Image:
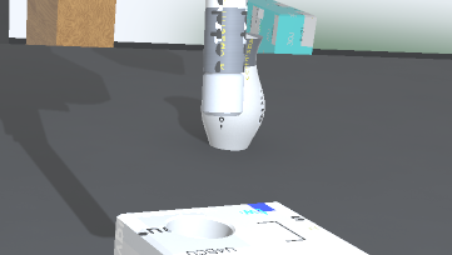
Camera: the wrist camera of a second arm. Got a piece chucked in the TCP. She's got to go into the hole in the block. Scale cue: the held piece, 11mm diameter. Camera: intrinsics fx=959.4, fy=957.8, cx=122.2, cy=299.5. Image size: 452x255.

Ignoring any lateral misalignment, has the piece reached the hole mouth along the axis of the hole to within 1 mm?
no
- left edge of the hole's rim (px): [166, 223]
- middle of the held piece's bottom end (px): [222, 114]
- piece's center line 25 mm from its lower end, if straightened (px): [232, 19]
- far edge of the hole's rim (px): [201, 216]
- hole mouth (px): [199, 226]
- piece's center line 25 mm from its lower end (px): [225, 18]

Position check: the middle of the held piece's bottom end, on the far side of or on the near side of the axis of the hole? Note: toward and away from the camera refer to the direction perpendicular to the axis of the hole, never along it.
far side
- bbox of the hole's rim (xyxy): [166, 215, 232, 238]

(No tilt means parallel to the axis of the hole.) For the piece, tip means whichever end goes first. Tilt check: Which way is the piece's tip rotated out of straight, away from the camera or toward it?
The tip is rotated 8° toward the camera.

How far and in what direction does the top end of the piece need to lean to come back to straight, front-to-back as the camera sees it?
8° toward the camera
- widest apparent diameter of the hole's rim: 66 px
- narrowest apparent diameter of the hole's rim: 22 px
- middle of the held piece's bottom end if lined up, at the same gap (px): [211, 116]

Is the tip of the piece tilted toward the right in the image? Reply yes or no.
yes
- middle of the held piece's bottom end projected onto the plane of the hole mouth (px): [210, 223]
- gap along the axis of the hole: 31.1 mm
